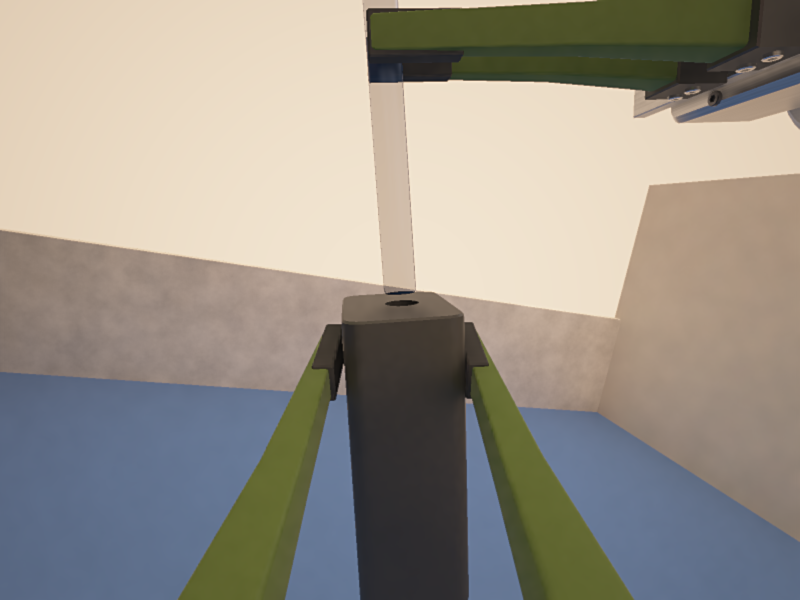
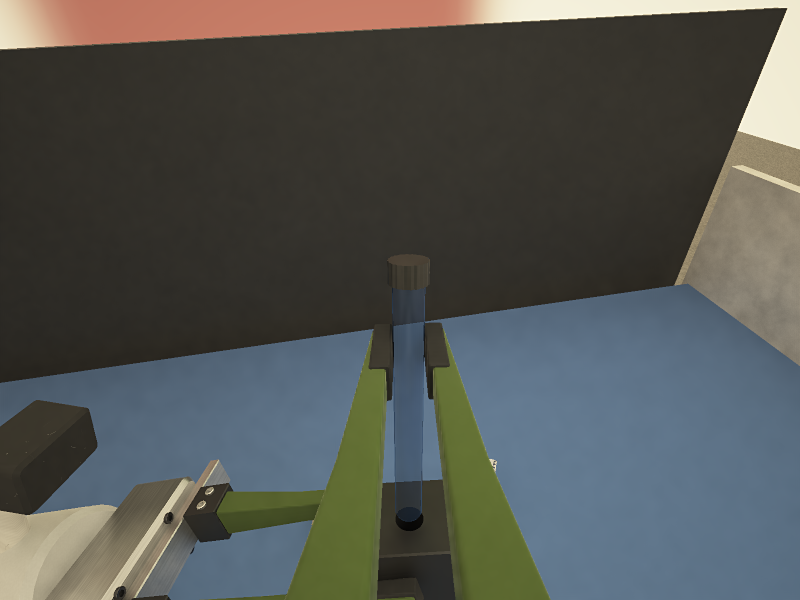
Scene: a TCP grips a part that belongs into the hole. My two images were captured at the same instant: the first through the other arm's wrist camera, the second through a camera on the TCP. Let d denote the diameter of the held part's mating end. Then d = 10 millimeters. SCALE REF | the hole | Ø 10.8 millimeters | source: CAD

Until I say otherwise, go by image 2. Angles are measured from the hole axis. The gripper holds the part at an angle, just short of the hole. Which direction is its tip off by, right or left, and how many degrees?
Left, 2 degrees
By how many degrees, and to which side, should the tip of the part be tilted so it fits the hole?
2° to the right
